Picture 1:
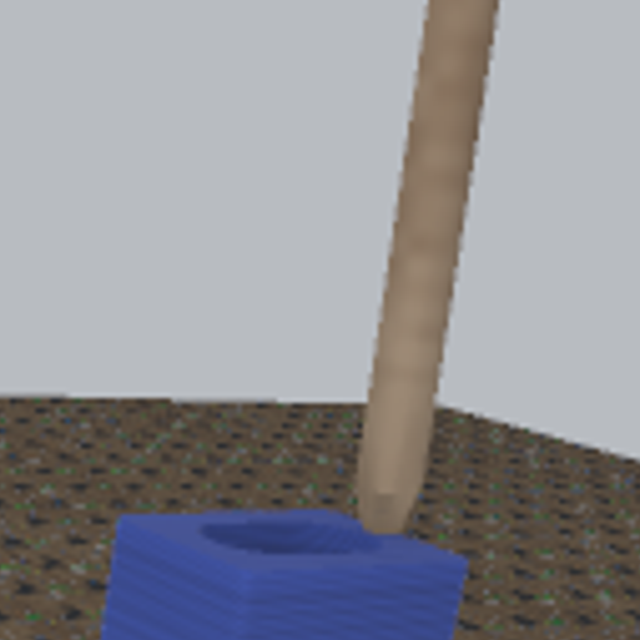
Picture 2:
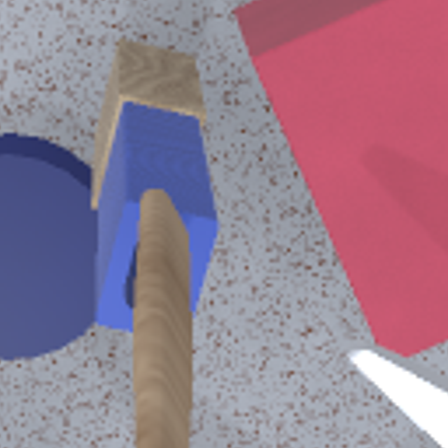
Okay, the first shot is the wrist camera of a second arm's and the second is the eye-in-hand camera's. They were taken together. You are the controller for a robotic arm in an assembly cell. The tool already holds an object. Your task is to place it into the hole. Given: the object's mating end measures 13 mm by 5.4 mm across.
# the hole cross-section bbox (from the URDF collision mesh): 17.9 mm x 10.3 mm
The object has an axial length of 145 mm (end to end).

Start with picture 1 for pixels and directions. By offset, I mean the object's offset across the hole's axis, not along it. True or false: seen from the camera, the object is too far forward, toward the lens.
False
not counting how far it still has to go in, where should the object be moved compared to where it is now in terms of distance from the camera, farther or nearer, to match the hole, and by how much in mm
nearer, 10 mm
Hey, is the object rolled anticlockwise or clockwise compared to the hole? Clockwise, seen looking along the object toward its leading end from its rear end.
Anticlockwise
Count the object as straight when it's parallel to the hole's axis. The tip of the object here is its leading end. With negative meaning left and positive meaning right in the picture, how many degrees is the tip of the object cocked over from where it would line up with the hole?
1.6°
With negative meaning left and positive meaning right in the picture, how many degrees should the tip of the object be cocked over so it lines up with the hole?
-1.6°
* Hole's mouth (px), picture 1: (292, 537)
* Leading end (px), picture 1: (382, 526)
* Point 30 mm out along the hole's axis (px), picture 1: (353, 183)
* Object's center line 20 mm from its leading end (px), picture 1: (417, 303)
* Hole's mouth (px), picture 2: (156, 273)
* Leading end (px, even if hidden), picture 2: (165, 212)
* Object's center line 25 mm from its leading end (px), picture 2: (164, 266)
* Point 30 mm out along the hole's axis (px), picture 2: (161, 346)
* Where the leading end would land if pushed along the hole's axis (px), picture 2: (165, 212)
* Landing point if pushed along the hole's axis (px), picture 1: (382, 529)
